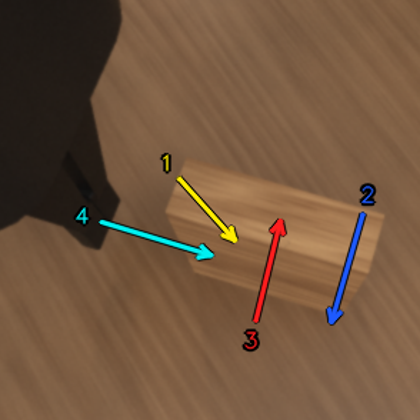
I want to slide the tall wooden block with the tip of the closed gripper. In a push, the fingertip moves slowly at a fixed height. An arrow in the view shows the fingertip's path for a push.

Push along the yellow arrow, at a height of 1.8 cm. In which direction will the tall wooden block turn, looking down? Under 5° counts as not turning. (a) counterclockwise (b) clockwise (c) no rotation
a
